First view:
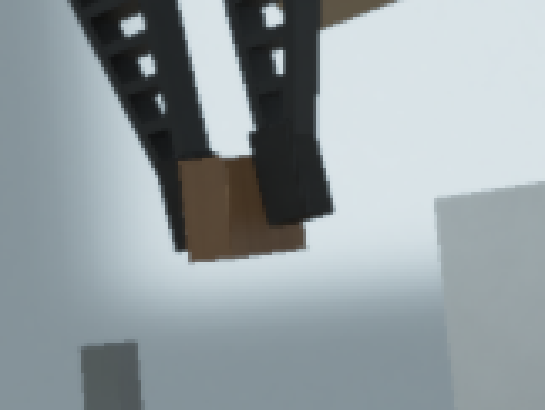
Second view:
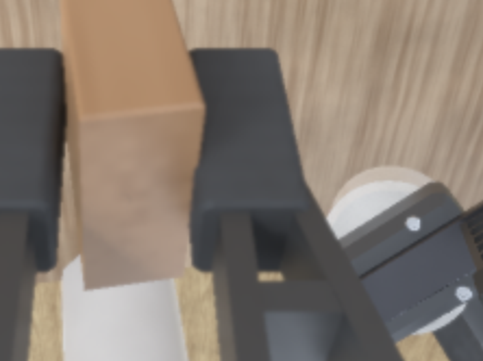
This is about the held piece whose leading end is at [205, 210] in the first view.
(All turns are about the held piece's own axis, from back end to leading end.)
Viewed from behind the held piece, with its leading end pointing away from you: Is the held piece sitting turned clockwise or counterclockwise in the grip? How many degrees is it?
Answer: counterclockwise, 9 deg
